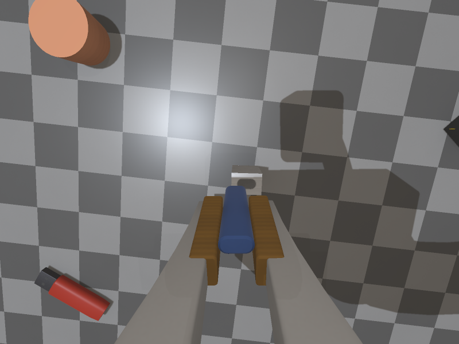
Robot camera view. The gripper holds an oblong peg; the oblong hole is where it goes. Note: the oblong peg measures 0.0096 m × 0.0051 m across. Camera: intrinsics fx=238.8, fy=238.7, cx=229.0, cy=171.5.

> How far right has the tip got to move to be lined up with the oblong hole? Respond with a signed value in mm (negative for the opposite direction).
+5.8
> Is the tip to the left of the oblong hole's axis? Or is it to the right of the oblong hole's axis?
left
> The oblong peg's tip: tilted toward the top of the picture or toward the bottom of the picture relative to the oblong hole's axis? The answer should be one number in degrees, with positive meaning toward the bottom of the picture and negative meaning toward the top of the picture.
-1
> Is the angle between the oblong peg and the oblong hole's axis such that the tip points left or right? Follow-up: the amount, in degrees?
0°
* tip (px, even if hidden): [235, 190]
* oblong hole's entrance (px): [246, 184]
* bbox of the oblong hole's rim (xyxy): [237, 178, 255, 189]
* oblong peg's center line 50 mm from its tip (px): [236, 241]
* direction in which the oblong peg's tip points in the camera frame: [0.02, -0.20, 0.98]
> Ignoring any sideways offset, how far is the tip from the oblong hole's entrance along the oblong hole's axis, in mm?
Can't tell exactly from nearly end-on: roughly 4 to 18 mm. A side view would settle it.
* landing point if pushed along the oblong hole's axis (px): [235, 183]
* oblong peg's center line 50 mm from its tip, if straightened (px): [235, 239]
